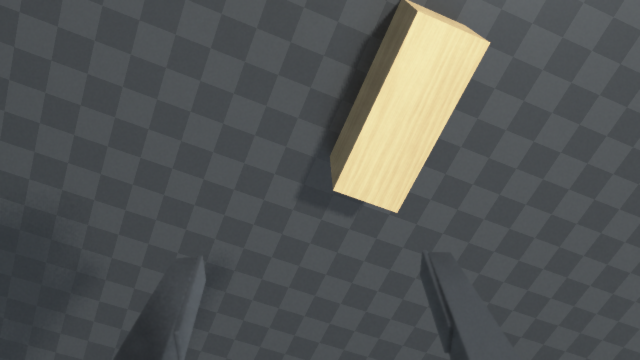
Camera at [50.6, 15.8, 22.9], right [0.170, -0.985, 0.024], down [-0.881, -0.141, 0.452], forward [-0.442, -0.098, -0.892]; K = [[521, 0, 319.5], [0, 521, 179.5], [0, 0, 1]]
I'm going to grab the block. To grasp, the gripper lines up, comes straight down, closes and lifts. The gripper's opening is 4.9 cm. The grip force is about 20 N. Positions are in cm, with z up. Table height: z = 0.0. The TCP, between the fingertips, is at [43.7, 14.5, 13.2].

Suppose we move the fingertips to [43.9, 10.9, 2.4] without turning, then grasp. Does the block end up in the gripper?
Yes.

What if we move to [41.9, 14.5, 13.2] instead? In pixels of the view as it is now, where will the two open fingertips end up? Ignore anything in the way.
[199, 325] and [402, 320]

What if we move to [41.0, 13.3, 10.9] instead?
[254, 297] and [422, 293]
